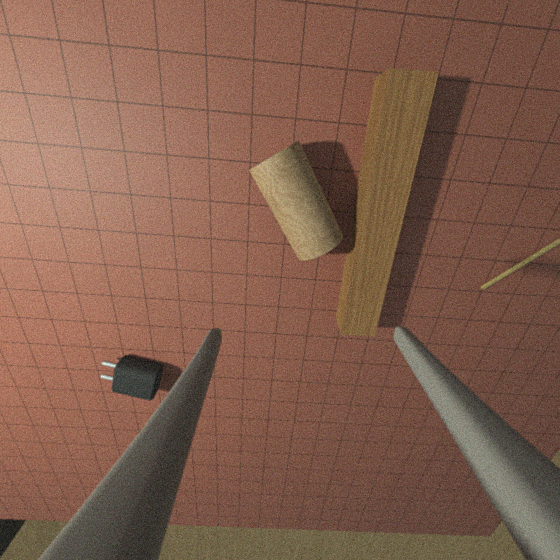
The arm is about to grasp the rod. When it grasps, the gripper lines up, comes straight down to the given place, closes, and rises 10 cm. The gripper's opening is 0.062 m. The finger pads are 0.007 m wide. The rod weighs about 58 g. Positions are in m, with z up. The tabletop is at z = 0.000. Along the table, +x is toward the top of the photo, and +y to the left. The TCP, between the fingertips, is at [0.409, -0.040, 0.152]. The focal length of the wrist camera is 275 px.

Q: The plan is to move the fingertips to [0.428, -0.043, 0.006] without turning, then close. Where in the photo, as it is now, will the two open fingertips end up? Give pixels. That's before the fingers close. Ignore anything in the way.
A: [256, 205] and [333, 204]

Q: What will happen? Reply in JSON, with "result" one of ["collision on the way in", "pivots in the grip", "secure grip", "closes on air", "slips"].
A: {"result": "secure grip"}

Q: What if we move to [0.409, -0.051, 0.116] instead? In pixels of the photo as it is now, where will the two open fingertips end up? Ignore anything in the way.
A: [257, 288] and [387, 287]

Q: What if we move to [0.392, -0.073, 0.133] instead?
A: [305, 339] and [443, 338]

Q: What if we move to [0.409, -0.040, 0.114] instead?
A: [236, 286] and [364, 285]

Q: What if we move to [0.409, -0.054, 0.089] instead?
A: [267, 267] and [376, 266]

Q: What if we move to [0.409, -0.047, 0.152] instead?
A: [240, 334] and [413, 332]

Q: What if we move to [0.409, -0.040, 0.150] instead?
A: [223, 330] and [391, 328]

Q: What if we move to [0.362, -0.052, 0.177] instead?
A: [253, 487] and [432, 485]

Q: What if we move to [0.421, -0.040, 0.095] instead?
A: [239, 250] and [357, 249]
